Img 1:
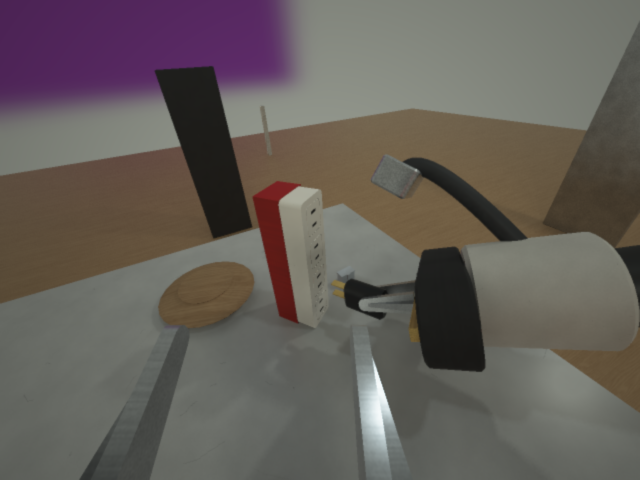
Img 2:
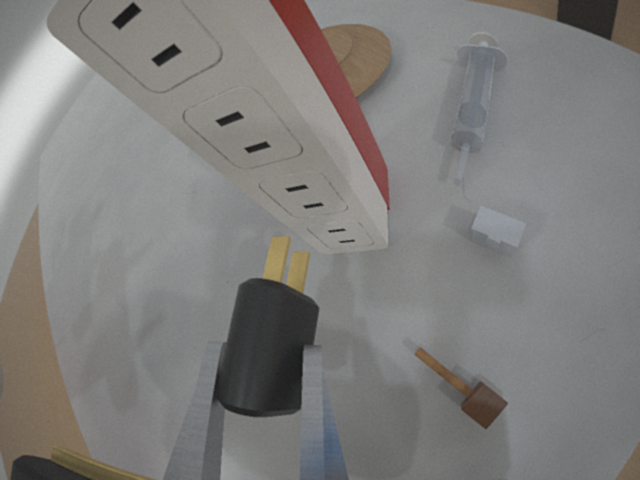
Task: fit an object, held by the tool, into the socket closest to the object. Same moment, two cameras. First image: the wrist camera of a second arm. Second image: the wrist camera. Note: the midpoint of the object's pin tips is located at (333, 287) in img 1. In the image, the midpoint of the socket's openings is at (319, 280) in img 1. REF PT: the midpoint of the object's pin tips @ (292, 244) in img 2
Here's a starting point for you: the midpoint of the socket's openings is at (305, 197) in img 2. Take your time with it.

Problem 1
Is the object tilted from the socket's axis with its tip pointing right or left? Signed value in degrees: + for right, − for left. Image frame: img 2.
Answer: 6.1
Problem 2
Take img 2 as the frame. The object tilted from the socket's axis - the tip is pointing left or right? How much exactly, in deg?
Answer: right, 6.1°
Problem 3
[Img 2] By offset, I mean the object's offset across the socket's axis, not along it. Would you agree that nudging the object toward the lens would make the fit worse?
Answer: No
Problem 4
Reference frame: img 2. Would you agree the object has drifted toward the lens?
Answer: No
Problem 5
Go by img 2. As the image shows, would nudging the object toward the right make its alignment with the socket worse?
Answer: No
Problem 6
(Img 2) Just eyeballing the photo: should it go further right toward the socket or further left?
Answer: It should go further right.
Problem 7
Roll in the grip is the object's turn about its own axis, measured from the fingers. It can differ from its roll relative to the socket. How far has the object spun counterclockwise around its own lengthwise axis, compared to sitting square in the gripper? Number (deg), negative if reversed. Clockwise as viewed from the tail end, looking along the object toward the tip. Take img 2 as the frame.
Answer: 25.8
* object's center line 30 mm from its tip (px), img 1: (361, 297)
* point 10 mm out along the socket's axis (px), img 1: (328, 283)
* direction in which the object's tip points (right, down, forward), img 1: [-0.84, -0.22, 0.50]
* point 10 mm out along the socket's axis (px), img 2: (303, 223)
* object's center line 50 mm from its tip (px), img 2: (262, 401)
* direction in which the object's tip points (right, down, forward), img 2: [0.15, -0.92, 0.36]
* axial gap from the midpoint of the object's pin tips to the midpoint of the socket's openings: 17 mm
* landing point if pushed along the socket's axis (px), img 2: (296, 198)
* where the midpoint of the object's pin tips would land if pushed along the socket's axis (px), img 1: (317, 282)
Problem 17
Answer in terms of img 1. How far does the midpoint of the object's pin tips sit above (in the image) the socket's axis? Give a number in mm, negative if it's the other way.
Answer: -2
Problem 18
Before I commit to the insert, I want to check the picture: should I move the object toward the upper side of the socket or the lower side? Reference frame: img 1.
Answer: Move it toward the upper side in the picture.
